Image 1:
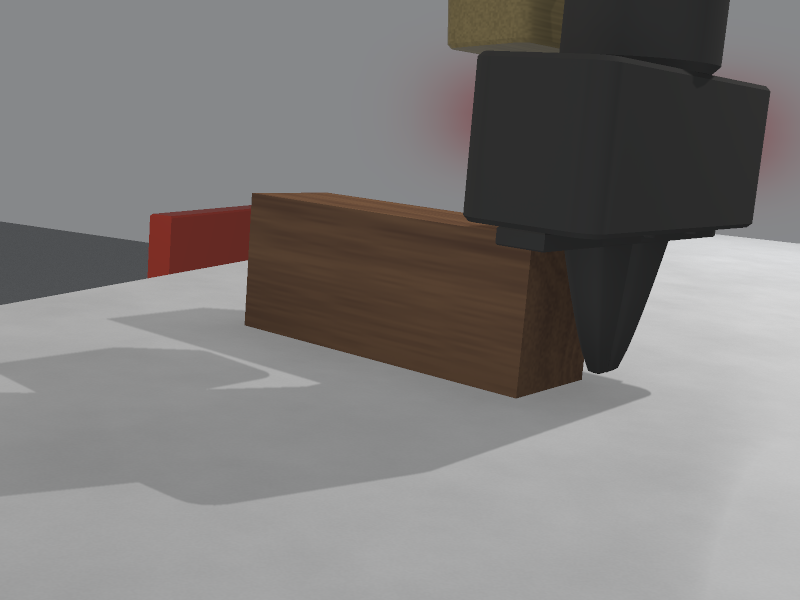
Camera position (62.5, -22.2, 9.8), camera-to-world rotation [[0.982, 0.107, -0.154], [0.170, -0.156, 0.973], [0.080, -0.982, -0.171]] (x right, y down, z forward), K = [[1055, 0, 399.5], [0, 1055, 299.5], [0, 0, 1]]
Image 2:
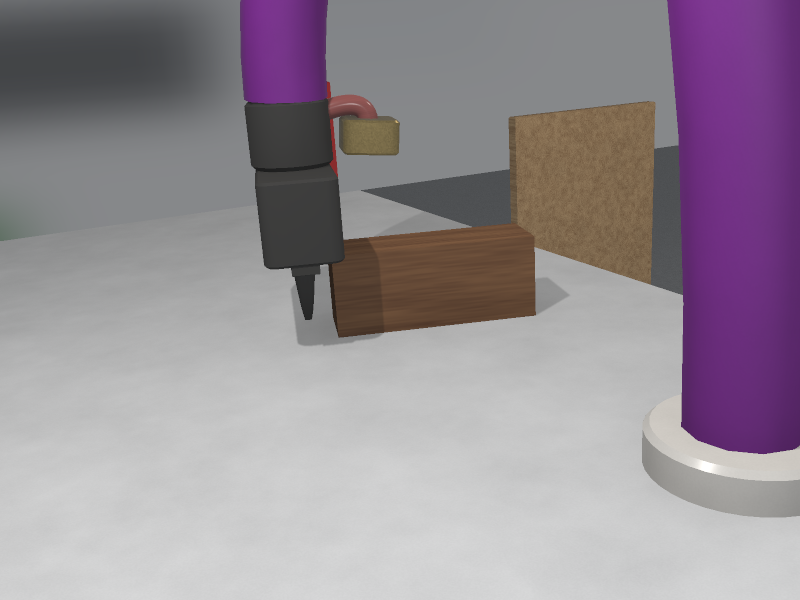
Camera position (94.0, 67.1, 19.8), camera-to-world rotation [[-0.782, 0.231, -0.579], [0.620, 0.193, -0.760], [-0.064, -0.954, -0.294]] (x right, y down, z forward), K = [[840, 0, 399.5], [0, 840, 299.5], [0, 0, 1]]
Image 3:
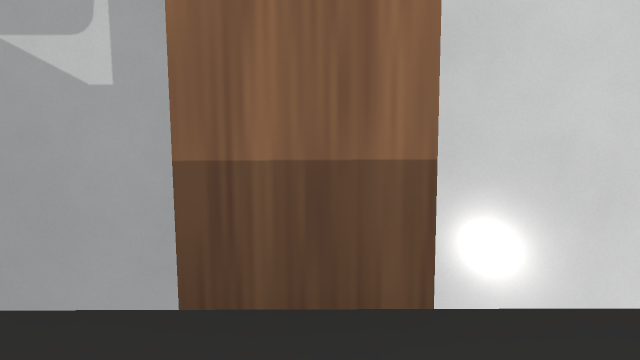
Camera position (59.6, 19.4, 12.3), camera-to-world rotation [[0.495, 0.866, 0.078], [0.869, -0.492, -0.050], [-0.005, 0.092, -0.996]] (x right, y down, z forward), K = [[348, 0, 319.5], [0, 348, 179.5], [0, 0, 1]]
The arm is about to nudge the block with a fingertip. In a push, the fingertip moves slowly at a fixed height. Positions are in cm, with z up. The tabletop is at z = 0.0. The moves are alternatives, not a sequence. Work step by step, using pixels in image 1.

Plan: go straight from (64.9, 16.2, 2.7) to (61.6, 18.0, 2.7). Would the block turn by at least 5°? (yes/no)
Center of mass: (409, 282)
Path: (629, 333) to (539, 314)
Looking along the push, its line passes 0.1 cm left of the center of mass.
That leaves almost no lever to turn it.
Answer: no

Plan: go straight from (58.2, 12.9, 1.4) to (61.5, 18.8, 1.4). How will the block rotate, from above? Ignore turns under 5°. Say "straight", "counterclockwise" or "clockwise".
Center of mass: (409, 282)
Path: (429, 366) to (534, 344)
Looking along the push, its line passes 5.9 cm right of the center of mass.
Pushing on the right turns it counterclockwise.
Answer: counterclockwise
